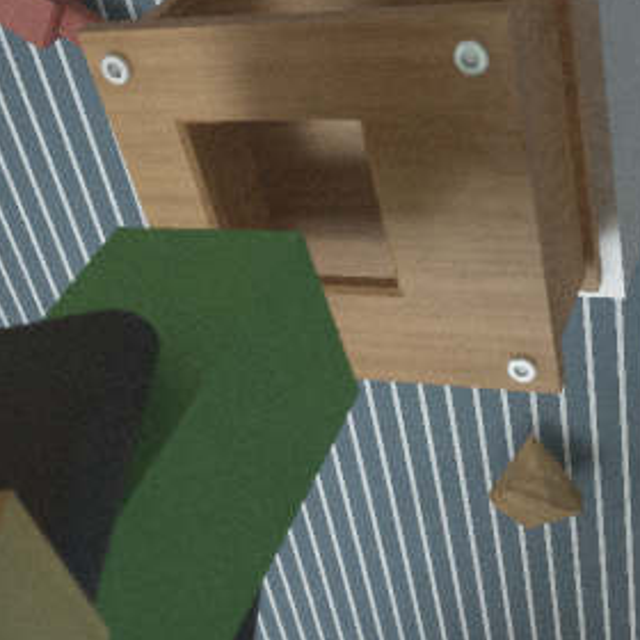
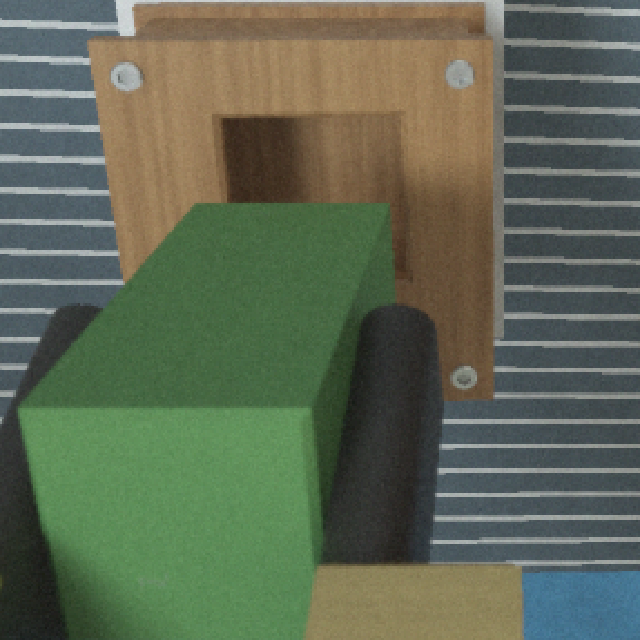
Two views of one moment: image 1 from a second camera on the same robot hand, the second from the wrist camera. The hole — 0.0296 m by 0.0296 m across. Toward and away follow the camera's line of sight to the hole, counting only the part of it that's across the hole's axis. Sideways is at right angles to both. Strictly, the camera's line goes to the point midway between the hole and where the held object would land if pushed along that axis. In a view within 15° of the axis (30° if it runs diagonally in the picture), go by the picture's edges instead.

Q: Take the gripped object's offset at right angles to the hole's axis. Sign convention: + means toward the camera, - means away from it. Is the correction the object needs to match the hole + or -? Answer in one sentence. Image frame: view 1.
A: The correction is -.
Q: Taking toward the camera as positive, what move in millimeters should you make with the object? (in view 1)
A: -3.2 mm
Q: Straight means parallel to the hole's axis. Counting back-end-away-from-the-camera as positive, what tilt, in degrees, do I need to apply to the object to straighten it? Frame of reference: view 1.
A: -5 degrees
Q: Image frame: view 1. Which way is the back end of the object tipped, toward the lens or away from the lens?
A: Away from the lens
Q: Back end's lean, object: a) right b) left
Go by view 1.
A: a
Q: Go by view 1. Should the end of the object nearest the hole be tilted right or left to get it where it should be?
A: right
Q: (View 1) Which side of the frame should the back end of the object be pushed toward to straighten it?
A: Left
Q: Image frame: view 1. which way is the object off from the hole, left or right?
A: right
